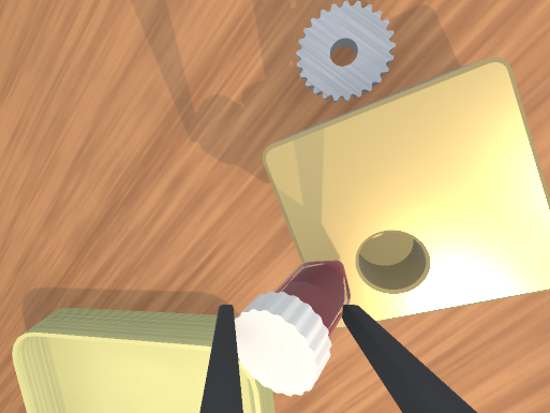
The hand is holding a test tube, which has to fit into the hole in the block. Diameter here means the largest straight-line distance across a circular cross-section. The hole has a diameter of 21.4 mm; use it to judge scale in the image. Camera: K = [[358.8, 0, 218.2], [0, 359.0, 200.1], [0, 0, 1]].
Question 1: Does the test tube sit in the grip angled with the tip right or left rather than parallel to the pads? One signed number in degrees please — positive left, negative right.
-35
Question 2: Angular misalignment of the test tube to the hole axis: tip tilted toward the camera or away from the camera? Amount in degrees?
0°
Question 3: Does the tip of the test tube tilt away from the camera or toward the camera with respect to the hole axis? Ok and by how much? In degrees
0°
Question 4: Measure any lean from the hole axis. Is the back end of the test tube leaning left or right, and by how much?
Left, 19°
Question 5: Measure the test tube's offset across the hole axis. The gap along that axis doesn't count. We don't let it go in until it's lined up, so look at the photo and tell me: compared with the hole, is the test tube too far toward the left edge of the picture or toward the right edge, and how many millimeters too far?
Toward the left edge, 17.8 mm
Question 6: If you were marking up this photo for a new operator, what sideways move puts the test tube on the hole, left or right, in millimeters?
Right, 17.8 mm
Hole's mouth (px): (391, 262)
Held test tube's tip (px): (337, 266)
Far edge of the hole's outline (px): (396, 290)
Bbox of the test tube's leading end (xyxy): [330, 260, 344, 272]
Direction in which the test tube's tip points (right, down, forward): [0.58, -0.28, 0.77]
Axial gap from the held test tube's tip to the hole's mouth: 3.0 mm
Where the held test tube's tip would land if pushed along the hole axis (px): (337, 263)
